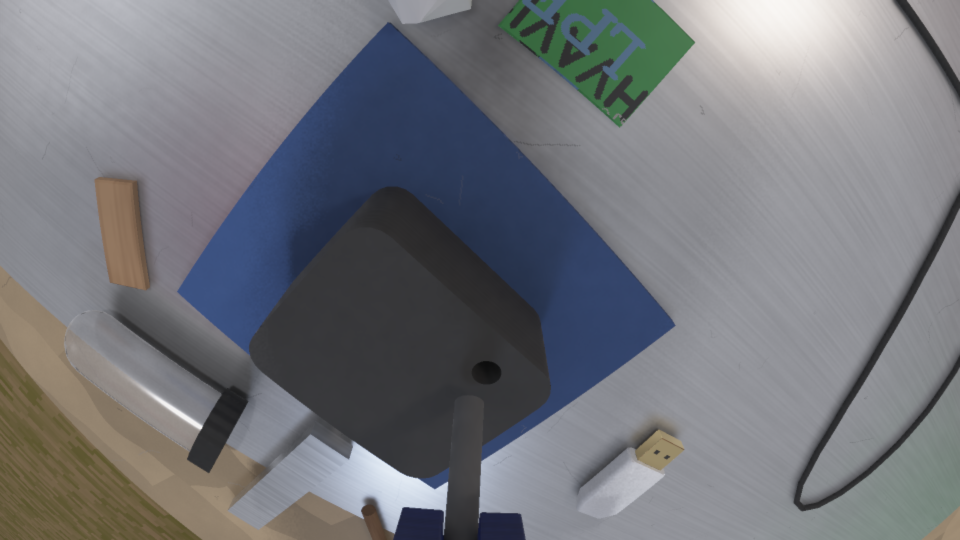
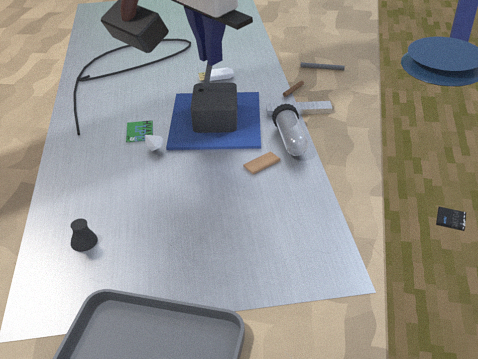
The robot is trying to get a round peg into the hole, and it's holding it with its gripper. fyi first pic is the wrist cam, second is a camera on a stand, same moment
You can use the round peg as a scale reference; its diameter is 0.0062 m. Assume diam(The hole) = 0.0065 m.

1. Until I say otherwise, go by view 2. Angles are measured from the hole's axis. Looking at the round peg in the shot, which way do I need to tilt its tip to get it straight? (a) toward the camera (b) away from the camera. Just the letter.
b

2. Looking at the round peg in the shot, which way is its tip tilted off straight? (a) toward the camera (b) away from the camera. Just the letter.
a

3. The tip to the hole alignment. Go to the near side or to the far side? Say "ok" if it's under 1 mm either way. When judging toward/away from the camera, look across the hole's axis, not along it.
ok

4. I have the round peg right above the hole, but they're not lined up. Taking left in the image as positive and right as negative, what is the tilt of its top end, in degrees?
-14°
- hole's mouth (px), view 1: (486, 373)
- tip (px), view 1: (469, 402)
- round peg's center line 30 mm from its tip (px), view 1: (460, 539)
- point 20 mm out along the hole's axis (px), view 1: (485, 438)
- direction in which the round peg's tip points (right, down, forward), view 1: [0.04, -0.69, 0.73]
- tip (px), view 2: (205, 85)
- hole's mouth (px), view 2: (200, 90)
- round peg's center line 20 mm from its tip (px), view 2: (209, 68)
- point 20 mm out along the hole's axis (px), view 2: (199, 73)
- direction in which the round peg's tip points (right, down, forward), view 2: [-0.21, 0.86, 0.46]
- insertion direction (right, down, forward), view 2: [0.03, 0.77, 0.64]
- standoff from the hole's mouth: 4.8 mm
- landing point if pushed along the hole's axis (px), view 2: (206, 89)
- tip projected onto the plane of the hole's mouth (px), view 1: (470, 388)
